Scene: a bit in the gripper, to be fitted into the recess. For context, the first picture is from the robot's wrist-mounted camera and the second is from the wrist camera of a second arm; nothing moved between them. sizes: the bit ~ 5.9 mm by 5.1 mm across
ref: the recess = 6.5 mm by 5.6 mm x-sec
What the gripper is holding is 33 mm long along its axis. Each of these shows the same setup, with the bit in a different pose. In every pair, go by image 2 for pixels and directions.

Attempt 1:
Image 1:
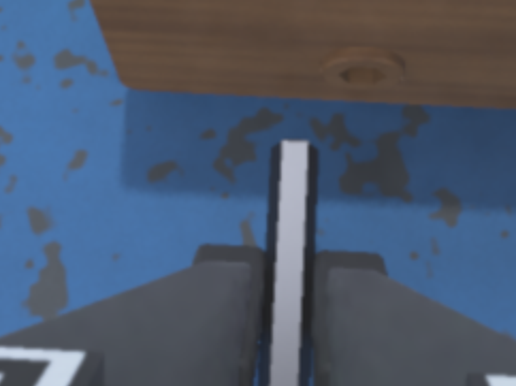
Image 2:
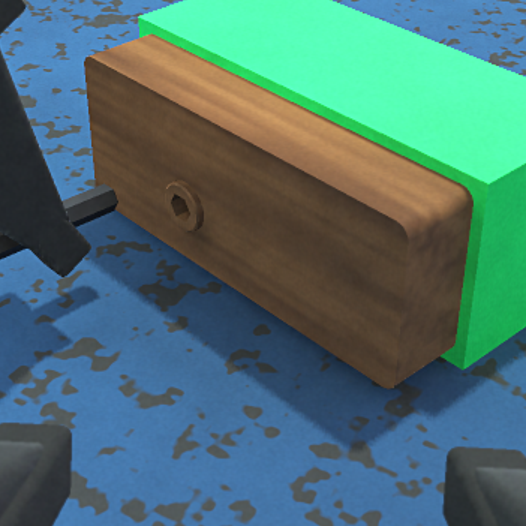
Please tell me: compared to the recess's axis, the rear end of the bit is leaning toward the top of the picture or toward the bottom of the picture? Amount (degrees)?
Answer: up, 1.2°

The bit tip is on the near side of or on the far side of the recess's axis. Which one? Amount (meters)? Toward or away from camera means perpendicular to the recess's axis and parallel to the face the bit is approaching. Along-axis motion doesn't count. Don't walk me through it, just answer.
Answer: far side, 0.004 m

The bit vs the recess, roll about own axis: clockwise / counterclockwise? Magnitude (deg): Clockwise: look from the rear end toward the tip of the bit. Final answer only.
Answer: 0.0°
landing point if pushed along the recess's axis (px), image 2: (154, 177)

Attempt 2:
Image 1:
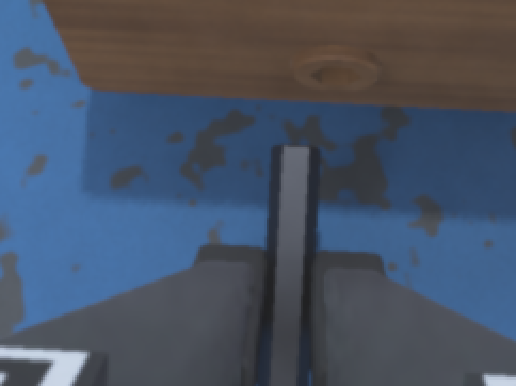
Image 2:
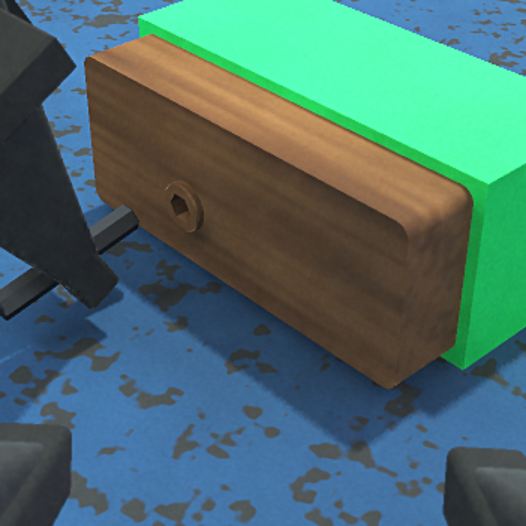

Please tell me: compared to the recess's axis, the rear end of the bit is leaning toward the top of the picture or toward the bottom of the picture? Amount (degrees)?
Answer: down, 9.4°

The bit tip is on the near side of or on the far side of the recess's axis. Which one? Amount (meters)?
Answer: far side, 0.003 m

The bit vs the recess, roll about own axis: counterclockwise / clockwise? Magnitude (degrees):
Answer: 0.0°
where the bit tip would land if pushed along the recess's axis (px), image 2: (166, 199)

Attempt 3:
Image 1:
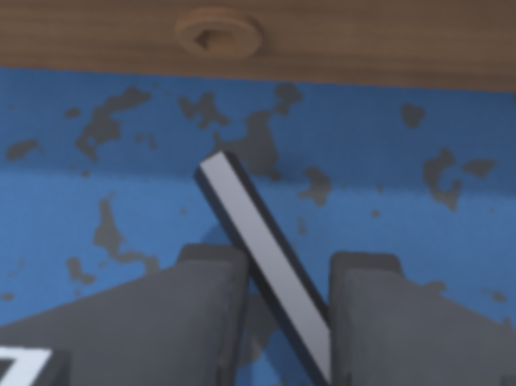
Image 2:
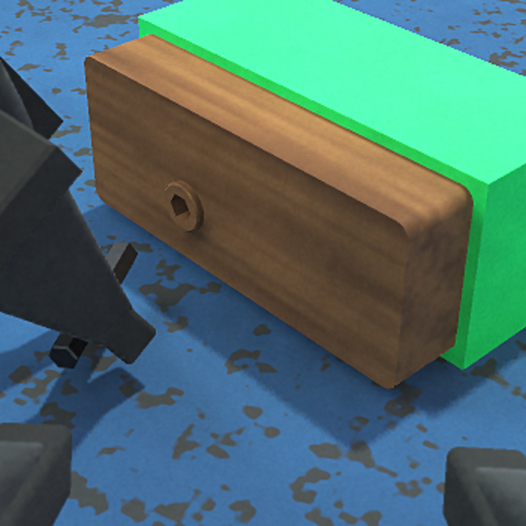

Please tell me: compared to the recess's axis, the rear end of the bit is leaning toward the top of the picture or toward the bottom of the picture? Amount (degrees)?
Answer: down, 21.4°

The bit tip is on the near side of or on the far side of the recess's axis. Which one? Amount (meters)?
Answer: far side, 0.002 m

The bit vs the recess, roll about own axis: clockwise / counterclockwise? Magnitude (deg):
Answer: counterclockwise, 5.3°
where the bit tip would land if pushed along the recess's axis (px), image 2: (181, 224)

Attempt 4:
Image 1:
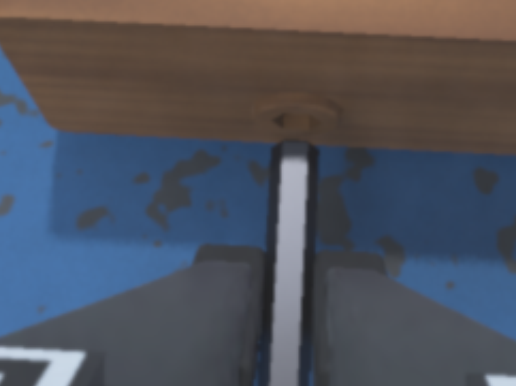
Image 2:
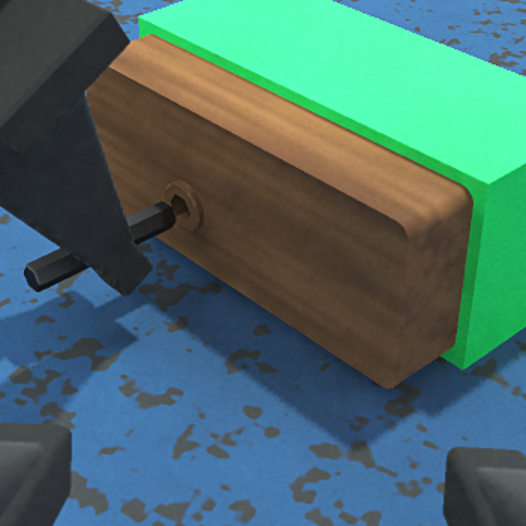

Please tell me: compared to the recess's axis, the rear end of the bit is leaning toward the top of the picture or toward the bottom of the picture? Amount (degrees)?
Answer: 0.0°

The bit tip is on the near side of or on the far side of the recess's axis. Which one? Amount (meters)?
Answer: 0.000 m

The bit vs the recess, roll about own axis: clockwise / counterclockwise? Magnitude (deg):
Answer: 0.0°
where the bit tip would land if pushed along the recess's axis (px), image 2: (180, 208)

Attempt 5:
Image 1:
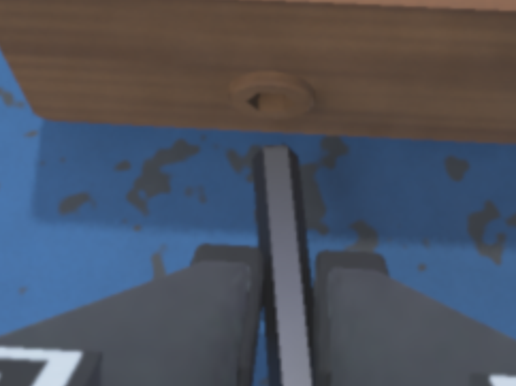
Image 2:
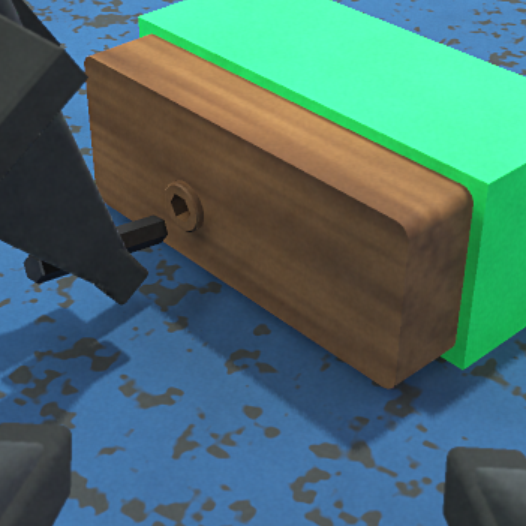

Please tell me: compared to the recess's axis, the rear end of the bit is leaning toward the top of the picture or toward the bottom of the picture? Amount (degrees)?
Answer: up, 5.7°

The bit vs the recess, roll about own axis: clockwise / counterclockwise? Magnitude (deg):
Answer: clockwise, 0.1°
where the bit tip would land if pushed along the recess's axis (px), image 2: (183, 216)
